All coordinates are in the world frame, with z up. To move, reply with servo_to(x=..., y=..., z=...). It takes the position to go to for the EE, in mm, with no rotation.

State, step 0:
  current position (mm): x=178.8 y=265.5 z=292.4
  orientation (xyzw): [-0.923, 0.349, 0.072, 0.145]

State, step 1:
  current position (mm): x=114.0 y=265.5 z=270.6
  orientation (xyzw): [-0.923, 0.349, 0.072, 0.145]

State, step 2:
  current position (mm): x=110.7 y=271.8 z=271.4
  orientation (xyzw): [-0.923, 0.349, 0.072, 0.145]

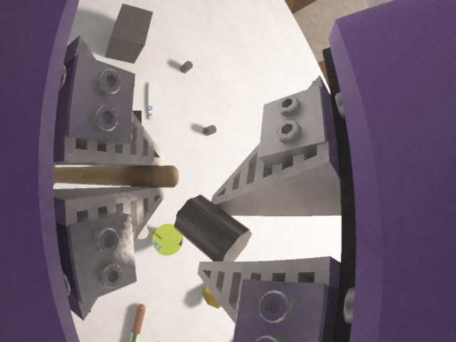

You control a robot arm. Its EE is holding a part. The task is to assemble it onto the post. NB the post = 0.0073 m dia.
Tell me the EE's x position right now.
110.7
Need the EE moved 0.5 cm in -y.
servo_to(x=110.7, y=266.8, z=271.4)
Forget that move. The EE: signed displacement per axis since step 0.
x=-68.1 y=6.3 z=-21.0
